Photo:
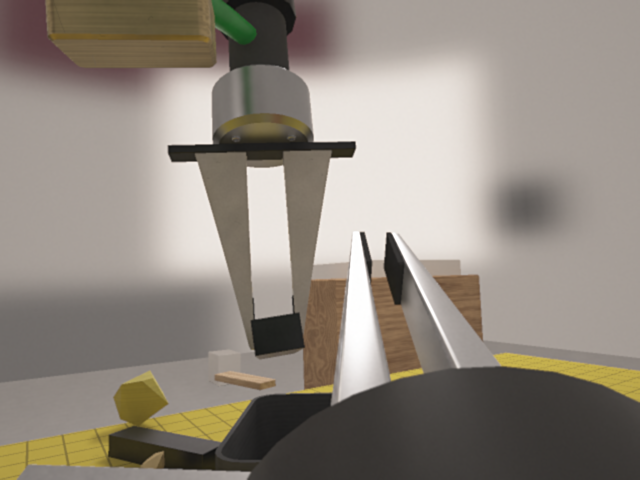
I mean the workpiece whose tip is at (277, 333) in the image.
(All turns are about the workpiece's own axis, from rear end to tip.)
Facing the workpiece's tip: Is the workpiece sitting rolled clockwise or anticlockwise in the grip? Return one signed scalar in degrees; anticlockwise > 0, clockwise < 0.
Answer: 5

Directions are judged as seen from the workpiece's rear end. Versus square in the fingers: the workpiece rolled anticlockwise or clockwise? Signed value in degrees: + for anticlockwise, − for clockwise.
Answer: -5

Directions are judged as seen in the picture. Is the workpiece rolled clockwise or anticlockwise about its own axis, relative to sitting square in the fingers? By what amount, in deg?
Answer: 5° anticlockwise

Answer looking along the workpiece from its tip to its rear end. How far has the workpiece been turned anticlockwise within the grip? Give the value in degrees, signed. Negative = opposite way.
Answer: 5
